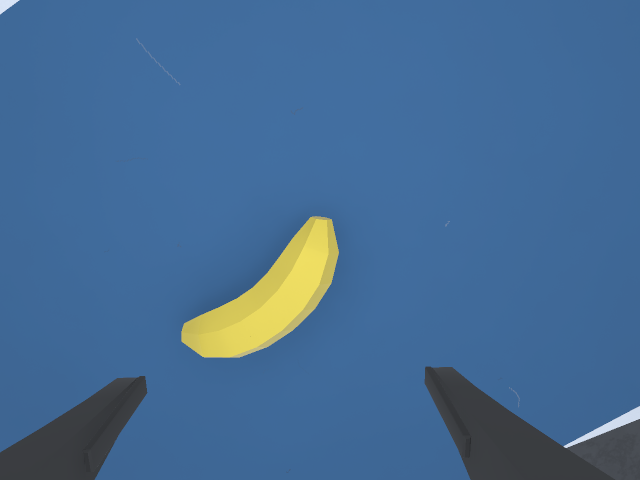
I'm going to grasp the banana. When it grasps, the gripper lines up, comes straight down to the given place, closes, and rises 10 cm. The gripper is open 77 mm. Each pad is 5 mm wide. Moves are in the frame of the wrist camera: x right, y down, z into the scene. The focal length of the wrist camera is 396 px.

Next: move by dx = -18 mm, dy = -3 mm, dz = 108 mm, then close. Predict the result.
It slips out of the fingers as they lift.

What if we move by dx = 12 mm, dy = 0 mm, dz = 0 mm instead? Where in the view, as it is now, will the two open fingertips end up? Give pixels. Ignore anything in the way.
(190, 384) and (467, 374)

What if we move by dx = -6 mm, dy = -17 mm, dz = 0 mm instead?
(126, 323) and (404, 314)
